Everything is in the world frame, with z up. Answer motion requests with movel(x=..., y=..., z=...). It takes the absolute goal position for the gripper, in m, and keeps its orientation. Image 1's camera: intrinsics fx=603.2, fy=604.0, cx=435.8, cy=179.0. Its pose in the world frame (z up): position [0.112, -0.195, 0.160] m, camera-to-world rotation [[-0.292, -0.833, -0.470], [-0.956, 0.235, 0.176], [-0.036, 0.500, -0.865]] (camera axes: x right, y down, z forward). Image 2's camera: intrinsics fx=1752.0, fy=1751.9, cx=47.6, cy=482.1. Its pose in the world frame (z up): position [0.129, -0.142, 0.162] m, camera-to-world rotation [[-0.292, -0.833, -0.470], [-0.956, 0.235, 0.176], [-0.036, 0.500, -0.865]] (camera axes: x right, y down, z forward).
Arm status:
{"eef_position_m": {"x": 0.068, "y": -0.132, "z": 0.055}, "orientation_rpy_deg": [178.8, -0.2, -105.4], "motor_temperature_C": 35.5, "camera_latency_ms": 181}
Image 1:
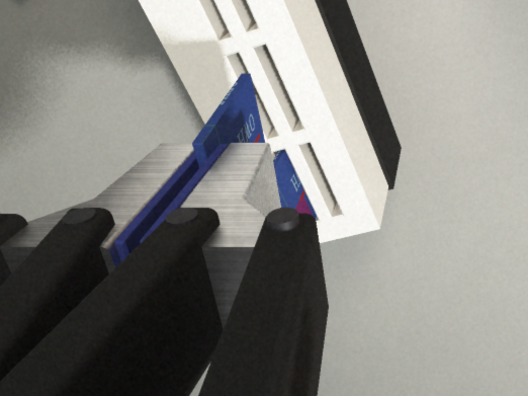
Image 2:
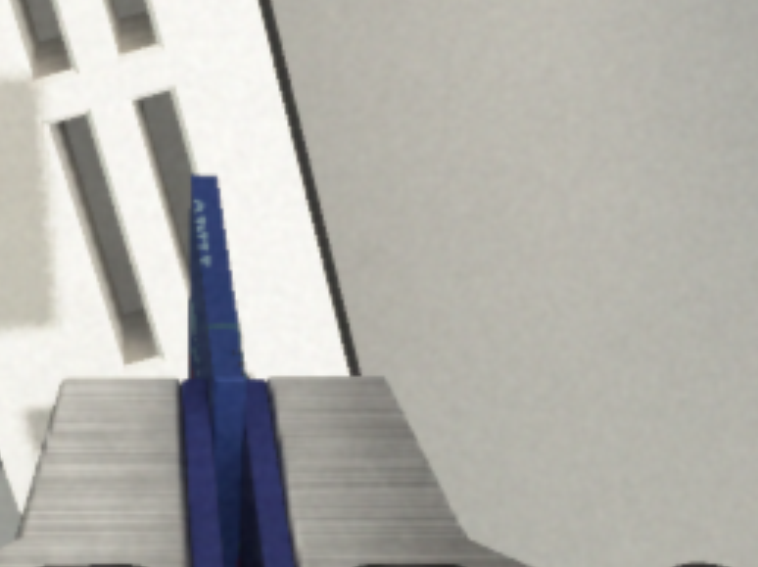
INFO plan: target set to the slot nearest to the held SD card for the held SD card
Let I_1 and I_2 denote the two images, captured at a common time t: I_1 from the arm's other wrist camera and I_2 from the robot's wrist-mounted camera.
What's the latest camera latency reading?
181 ms

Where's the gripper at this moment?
{"x": 0.068, "y": -0.132, "z": 0.055}

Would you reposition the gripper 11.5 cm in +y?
movel(x=0.068, y=-0.017, z=0.055)

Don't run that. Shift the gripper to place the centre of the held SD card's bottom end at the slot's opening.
movel(x=0.067, y=-0.131, z=0.033)
